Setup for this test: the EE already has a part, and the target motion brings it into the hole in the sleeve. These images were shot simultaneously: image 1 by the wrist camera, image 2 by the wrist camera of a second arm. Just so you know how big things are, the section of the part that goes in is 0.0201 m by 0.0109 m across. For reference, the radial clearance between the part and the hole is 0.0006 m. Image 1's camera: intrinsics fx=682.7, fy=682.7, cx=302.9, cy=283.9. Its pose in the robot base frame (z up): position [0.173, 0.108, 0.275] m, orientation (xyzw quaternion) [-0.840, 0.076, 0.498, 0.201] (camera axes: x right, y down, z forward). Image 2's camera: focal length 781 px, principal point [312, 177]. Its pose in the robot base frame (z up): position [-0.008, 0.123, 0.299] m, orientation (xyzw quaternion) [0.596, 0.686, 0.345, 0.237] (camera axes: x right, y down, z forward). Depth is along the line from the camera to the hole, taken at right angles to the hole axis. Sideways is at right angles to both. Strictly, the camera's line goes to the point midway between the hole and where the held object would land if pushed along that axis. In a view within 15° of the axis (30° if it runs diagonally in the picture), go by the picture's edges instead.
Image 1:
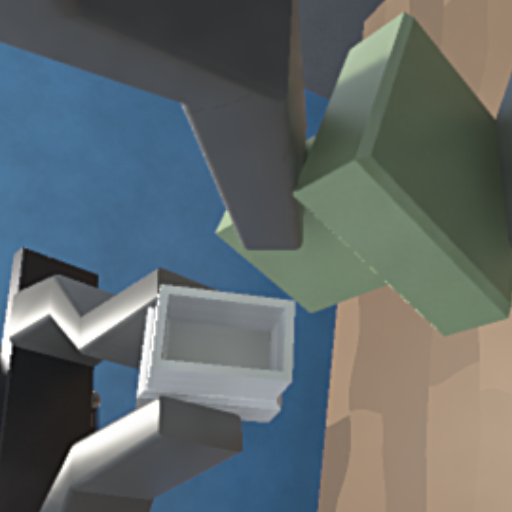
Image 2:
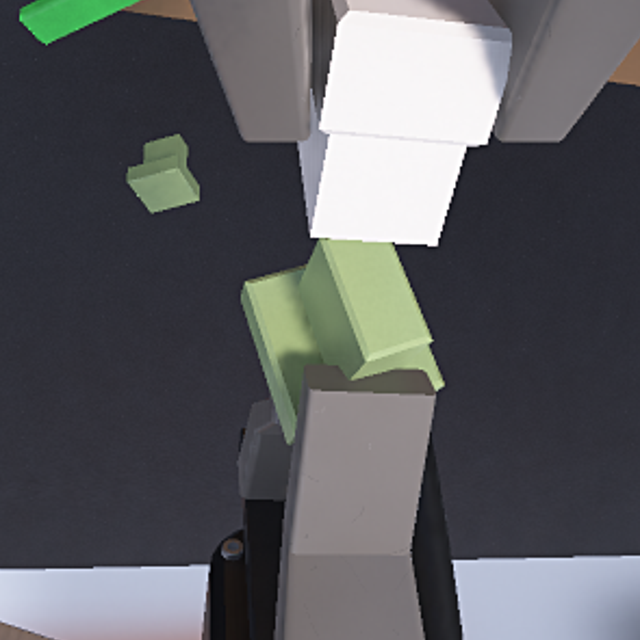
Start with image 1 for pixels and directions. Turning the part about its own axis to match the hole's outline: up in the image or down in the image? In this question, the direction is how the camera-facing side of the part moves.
down
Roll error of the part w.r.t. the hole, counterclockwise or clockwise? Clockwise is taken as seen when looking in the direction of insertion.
clockwise
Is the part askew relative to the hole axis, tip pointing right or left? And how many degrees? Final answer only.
left, 26.9°
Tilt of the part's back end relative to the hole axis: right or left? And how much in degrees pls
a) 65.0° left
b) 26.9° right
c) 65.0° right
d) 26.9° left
b
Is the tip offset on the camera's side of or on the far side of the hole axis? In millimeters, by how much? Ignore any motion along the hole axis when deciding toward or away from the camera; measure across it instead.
far side, 7.6 mm
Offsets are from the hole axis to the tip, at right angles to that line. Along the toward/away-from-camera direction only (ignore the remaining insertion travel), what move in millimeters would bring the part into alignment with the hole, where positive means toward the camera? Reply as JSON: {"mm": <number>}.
{"mm": 7.6}
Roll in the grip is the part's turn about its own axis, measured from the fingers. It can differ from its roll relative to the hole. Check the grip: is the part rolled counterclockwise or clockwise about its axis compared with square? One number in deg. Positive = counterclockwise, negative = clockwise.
-18.9
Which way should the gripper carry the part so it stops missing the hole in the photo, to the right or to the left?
It should carry it to the left.
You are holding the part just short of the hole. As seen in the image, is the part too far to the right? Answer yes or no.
Yes
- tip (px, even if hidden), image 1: [272, 250]
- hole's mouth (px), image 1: [226, 332]
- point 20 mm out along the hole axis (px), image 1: [245, 289]
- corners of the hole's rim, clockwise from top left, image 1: [168, 293], [286, 308], [283, 371], [160, 359]
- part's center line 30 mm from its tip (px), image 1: [430, 173]
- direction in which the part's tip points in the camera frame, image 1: [-0.69, 0.28, 0.67]
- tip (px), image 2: [376, 286]
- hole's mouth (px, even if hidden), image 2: [360, 183]
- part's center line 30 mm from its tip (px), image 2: [337, 341]
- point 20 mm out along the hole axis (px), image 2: [334, 297]
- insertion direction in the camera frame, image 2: [0.15, -0.83, -0.54]
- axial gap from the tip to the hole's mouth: 20.7 mm
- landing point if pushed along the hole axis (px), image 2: [405, 172]
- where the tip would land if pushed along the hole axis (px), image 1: [248, 299]
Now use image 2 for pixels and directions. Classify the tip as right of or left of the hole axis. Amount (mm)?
right, 5.5 mm
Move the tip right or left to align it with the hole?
left
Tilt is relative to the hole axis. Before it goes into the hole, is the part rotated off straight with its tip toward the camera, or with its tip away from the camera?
It's rotated with its tip toward the camera.
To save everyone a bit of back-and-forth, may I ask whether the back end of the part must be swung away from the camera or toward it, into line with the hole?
Toward
